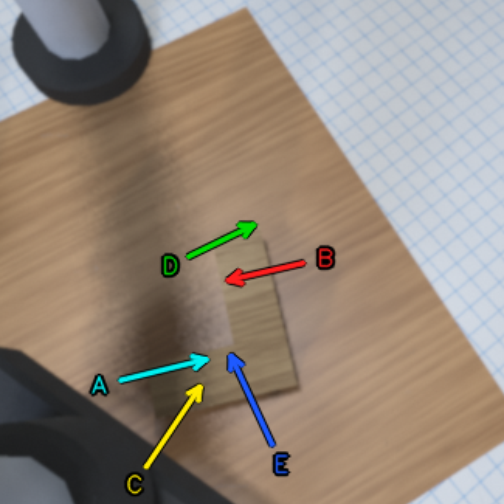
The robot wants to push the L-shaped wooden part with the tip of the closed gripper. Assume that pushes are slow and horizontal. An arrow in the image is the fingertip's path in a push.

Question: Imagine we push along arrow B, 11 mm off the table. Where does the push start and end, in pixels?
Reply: From [303, 263] to [228, 280]

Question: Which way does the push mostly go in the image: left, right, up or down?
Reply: left

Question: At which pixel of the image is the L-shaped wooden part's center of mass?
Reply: [236, 333]

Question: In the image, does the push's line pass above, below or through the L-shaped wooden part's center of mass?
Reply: Above it

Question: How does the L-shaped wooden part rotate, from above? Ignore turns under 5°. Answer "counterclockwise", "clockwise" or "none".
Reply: counterclockwise
